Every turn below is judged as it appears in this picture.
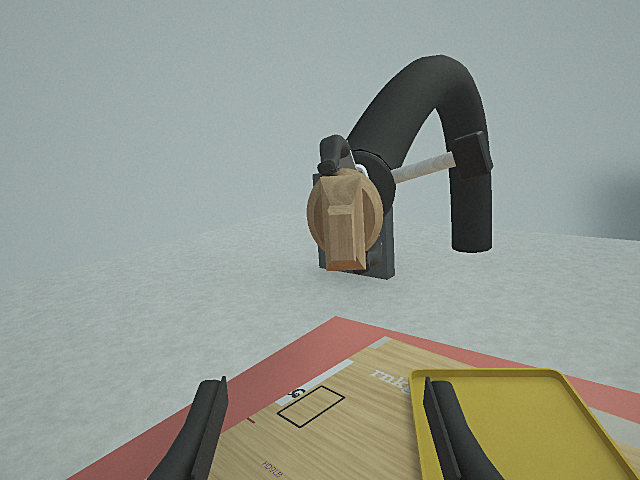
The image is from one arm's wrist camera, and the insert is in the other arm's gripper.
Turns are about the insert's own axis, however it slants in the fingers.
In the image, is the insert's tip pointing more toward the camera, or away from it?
toward
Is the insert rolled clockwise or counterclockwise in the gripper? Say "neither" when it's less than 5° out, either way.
clockwise
